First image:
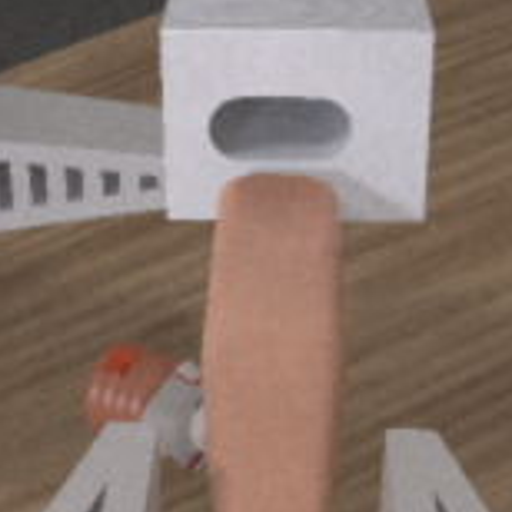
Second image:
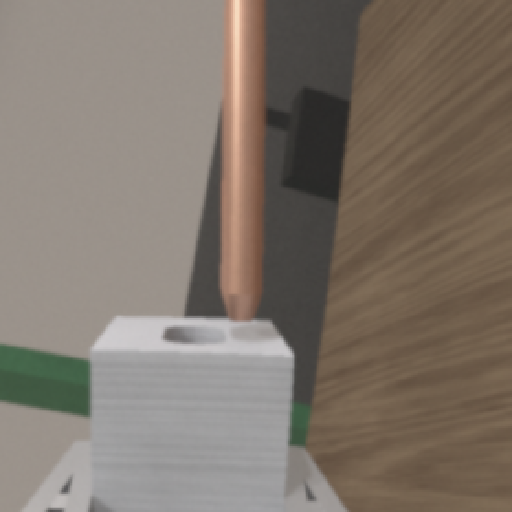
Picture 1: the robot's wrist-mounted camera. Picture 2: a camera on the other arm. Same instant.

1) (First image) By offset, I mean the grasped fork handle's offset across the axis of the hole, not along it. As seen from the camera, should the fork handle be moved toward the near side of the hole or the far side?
near
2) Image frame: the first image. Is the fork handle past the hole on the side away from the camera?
Yes
